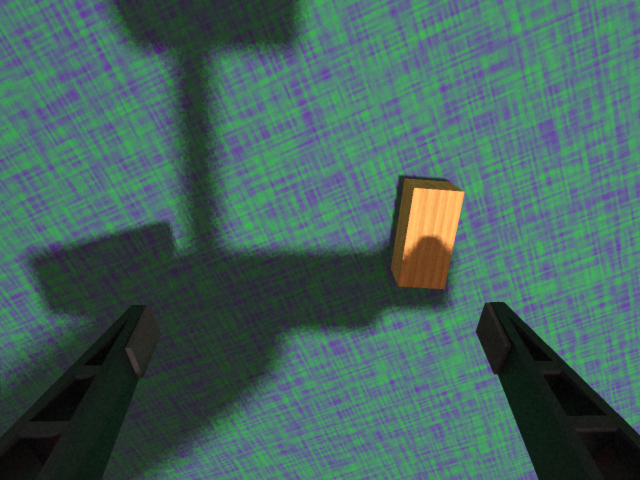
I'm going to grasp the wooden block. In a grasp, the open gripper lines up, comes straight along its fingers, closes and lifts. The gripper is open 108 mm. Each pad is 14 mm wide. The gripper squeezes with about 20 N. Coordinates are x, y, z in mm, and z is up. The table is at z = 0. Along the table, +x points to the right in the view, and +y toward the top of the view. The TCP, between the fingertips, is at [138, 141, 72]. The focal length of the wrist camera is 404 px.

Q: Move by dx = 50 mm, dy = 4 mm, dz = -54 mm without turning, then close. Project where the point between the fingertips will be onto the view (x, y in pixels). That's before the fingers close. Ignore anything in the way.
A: [428, 247]

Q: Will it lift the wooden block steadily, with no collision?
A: Yes.
